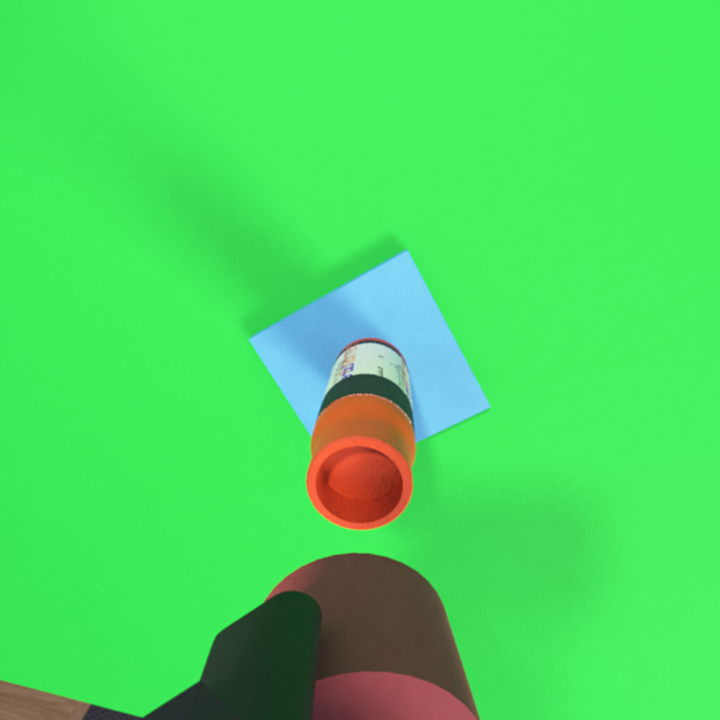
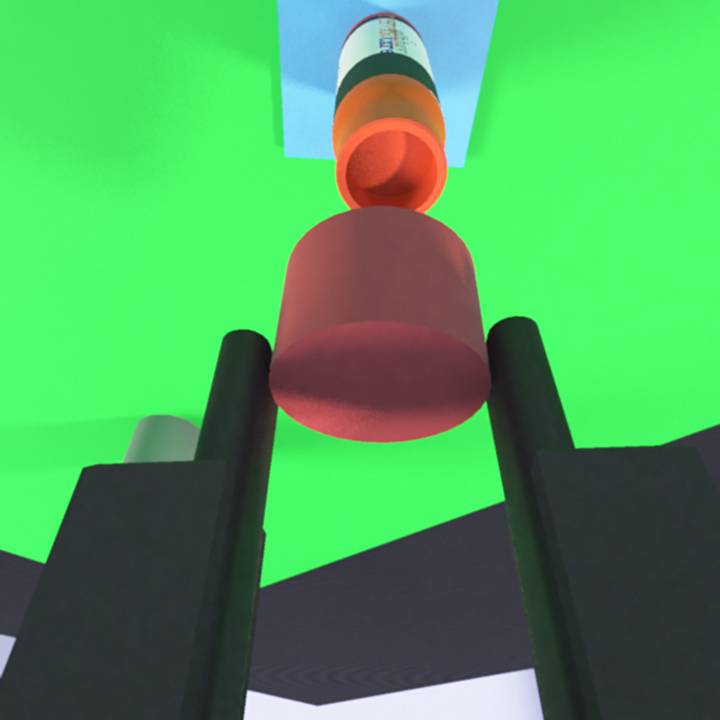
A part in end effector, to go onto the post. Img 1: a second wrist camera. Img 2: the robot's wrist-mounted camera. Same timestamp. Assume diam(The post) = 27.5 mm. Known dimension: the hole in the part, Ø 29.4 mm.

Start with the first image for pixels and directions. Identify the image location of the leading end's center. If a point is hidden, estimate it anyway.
(351,636)

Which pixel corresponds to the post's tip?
(359,485)

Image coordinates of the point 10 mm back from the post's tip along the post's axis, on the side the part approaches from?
(356,508)

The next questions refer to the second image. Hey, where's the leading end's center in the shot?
(379,282)

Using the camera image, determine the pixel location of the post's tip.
(391,176)

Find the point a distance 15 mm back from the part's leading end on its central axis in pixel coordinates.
(379,346)

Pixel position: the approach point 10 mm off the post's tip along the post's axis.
(392,196)

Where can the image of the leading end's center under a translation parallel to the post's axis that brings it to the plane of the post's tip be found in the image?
(376,172)

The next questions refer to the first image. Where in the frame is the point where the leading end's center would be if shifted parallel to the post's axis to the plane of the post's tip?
(363,498)

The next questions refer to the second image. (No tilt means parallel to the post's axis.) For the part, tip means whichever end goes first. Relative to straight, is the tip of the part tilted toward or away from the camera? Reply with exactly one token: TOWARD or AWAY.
TOWARD

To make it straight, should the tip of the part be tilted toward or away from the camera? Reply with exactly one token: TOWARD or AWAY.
AWAY

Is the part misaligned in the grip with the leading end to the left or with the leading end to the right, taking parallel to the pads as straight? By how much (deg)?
right, 2°

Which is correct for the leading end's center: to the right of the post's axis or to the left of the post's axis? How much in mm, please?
left, 3.6 mm

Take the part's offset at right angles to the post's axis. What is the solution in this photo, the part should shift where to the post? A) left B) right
B

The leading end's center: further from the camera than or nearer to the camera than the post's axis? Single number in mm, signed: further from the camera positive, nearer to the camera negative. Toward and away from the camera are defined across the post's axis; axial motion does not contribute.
-1.4

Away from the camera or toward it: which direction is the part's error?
Toward the camera.

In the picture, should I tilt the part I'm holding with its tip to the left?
Yes

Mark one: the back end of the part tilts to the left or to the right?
left
